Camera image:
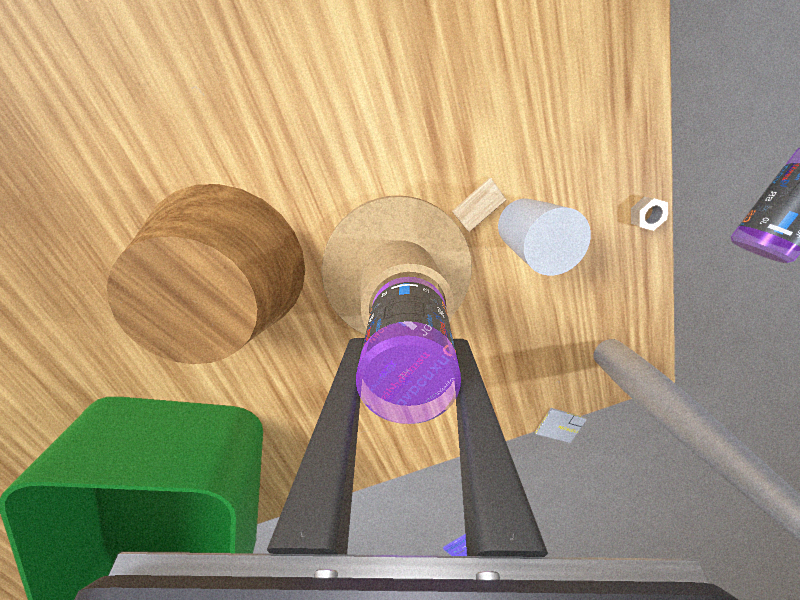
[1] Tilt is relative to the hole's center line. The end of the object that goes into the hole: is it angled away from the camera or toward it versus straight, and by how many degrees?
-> Away from the camera, 3°

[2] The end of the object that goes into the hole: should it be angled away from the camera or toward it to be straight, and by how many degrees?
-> Toward the camera, 3°

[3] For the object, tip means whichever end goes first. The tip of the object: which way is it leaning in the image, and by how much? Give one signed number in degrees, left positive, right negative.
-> -7°

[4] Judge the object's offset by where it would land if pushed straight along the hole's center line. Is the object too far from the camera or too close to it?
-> Too close to the camera, by 3.7 mm.

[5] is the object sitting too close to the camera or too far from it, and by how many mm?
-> too close to the camera, 3.7 mm
